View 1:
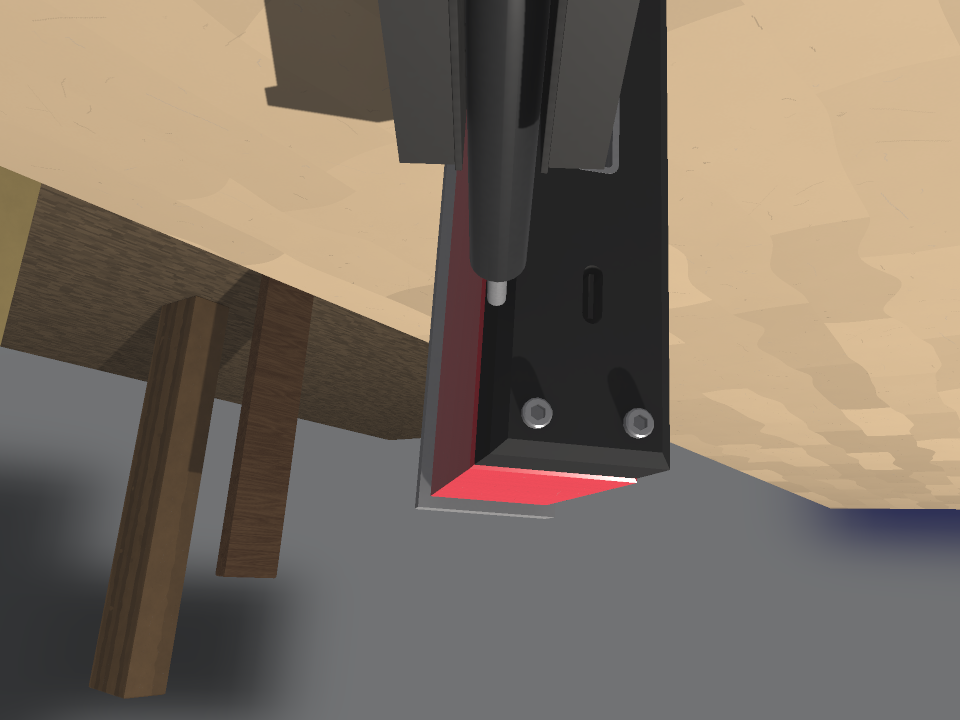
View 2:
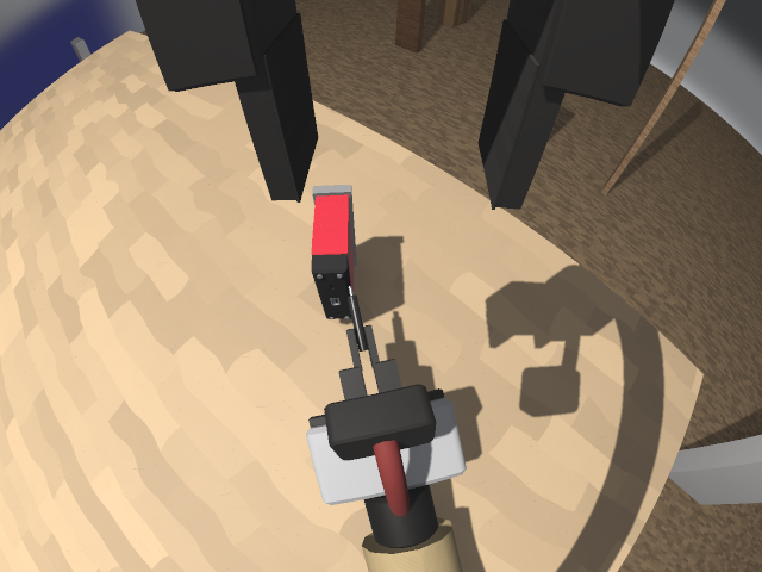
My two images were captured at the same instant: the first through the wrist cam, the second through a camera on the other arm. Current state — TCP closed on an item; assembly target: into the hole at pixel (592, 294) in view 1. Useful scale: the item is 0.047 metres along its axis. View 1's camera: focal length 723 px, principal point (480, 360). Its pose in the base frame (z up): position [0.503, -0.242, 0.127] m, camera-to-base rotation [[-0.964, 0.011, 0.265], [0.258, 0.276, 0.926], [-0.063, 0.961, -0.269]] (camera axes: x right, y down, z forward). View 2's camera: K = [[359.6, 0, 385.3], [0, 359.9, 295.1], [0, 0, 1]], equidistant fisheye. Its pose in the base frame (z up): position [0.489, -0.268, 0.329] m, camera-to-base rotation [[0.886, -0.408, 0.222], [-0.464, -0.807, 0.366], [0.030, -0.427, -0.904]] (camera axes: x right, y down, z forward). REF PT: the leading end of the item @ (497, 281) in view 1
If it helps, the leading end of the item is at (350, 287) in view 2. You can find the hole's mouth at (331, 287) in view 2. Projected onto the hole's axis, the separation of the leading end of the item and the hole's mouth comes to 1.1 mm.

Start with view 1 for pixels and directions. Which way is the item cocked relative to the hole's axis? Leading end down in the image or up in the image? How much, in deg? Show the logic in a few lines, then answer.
Leading end at (497, 281)
30 mm back along its center line: (503, 103)
If it were straight, that would be at (558, 168)
The difference has a component of 67.2 px up in the image
At about 9.14 px/mm, that's 67.2 / 9.14 = 7.4 mm
Its back end leans asin(7.4 / 30) = 14° that way, so its leading end points down in the image
So: down, 14 degrees
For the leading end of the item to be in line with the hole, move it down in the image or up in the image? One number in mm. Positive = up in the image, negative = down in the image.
-0.6
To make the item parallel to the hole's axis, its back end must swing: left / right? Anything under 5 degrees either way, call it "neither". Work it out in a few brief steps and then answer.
Leading end at (497, 281)
30 mm back along its center line: (503, 103)
If it were straight, that would be at (558, 168)
The difference has a component of 50.4 px left
At about 10.09 px/mm, that's 50.4 / 10.09 = 5.0 mm
Its back end leans asin(5.0 / 30) = 10° that way, so its leading end points right
So: right
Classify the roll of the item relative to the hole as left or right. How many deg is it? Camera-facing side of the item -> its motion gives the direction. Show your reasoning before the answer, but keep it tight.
Across its leading end, its midline runs from (487, 280) to (506, 281)
Matched to the hole, that would run from (487, 280) to (506, 281)
So it's rolled about 0°
So: 0 degrees
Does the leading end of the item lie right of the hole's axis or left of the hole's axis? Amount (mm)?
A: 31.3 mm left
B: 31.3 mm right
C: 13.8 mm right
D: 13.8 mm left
D
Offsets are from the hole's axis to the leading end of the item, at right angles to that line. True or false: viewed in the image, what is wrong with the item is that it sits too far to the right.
False
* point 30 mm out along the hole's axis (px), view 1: (689, 191)
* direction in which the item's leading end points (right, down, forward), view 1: [0.00, 0.49, 0.87]
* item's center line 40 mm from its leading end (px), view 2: (361, 340)
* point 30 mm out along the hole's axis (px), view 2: (331, 324)
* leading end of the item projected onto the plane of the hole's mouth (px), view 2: (350, 286)
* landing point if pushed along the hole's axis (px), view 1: (495, 284)
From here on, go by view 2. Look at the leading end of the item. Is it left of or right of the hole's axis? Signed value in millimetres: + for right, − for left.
13.7
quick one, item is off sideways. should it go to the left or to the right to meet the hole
to the left
